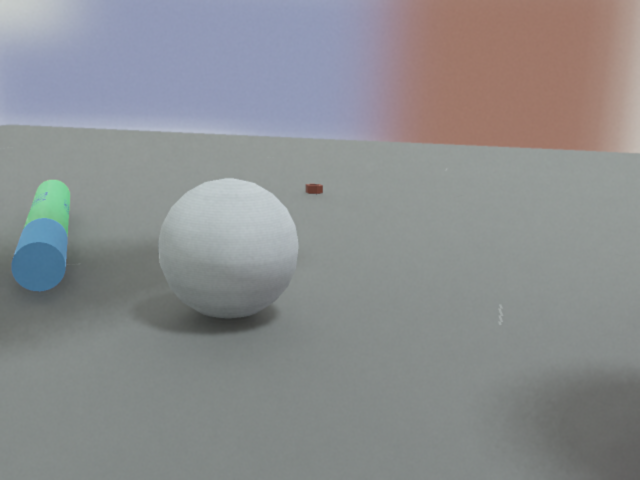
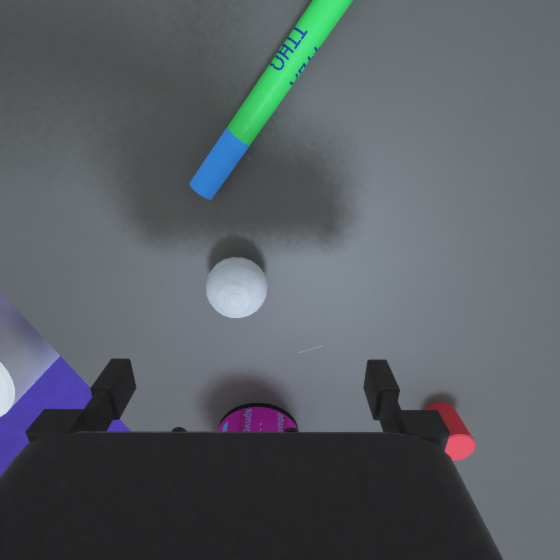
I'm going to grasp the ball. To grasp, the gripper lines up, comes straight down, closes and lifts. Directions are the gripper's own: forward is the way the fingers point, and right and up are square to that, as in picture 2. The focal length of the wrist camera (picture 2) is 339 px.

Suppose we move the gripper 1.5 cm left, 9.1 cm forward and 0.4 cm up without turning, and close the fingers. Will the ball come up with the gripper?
Yes.

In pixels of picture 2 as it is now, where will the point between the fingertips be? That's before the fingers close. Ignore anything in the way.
(238, 281)

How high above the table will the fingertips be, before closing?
1.1 cm
